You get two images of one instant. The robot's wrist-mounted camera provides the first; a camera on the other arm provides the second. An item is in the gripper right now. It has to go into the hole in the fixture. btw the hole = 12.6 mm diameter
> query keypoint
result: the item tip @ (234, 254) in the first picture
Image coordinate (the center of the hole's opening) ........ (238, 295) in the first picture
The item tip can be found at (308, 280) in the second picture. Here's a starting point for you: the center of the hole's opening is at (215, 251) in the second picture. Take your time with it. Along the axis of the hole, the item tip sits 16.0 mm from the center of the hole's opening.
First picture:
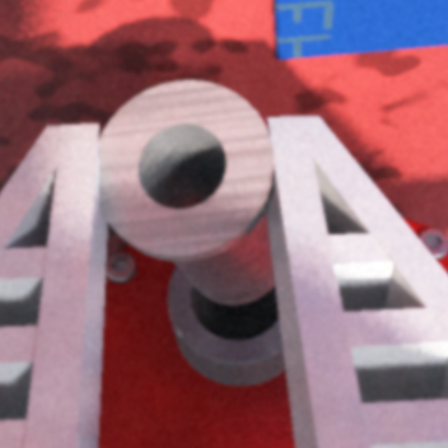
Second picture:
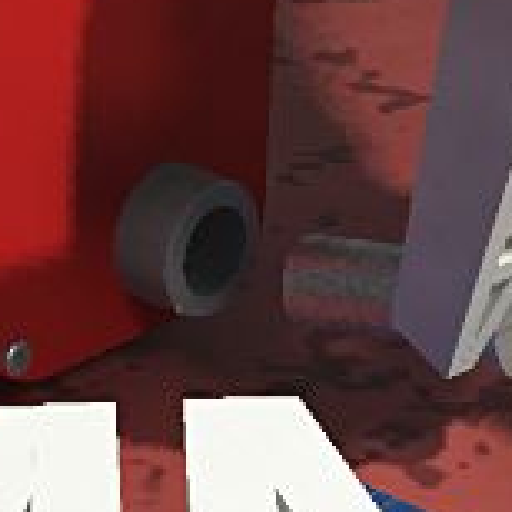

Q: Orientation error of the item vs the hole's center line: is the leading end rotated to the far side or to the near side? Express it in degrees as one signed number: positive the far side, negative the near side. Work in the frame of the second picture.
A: -1
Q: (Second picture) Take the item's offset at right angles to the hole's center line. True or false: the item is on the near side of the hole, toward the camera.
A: True
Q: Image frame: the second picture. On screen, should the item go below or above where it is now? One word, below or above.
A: below
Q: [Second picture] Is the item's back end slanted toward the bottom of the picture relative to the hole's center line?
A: no
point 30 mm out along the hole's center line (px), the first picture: (225, 191)
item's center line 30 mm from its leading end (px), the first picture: (185, 171)
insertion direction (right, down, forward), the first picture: [0.06, 0.44, 0.89]
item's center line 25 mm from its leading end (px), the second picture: (479, 305)
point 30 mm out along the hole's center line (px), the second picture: (395, 321)
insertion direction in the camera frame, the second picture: [-0.76, -0.37, 0.53]
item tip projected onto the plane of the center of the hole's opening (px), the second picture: (214, 244)
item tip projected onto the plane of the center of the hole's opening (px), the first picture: (240, 303)
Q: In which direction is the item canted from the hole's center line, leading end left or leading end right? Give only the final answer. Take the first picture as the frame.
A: right
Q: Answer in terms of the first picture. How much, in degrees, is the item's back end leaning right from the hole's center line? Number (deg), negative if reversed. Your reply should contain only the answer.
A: -7
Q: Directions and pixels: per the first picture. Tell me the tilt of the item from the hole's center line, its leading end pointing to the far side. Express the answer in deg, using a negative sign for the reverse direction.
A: 9
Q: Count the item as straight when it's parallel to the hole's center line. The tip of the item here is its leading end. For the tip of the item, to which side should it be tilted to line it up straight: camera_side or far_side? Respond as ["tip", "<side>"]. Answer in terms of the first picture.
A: ["tip", "camera_side"]
